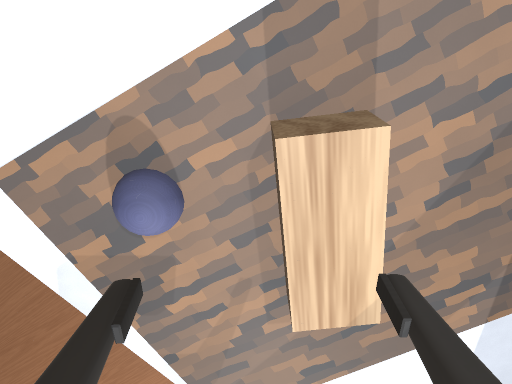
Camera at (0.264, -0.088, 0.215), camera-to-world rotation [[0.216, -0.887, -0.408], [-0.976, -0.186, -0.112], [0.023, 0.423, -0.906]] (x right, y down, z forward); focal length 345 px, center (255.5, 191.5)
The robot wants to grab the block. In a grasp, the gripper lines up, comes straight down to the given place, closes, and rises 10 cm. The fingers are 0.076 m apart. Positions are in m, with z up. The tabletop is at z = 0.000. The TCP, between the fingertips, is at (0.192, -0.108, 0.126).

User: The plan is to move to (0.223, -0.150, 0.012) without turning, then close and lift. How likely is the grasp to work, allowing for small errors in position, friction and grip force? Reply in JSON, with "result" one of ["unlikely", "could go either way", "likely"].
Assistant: {"result": "could go either way"}
